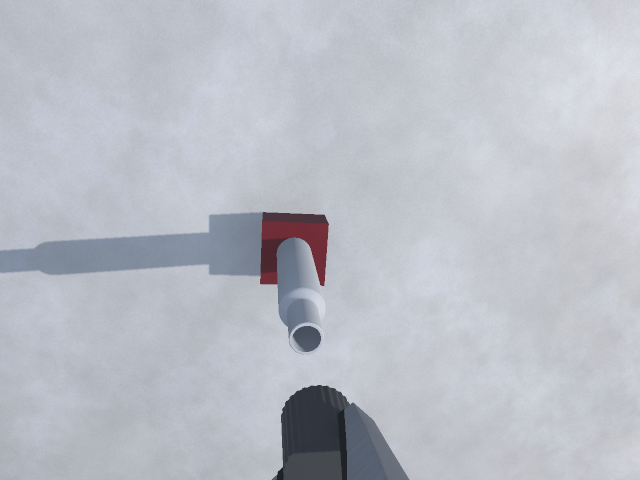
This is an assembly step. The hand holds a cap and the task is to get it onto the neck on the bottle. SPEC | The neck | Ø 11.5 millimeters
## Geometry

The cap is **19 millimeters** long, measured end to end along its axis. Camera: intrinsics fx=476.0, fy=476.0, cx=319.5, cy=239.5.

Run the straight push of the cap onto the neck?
Yes. It's lined up and straight, so guide it straight on.
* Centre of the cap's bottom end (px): (316, 415)
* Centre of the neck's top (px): (306, 339)
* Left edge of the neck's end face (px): (289, 341)
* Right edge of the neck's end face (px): (324, 336)
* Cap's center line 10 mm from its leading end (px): (320, 443)
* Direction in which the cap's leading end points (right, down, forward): [-0.10, -0.28, 0.96]
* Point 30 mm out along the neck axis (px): (314, 393)
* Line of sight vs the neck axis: 28°
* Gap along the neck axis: 39.1 mm
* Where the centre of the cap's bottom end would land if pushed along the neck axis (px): (305, 340)
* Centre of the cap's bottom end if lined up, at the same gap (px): (317, 414)
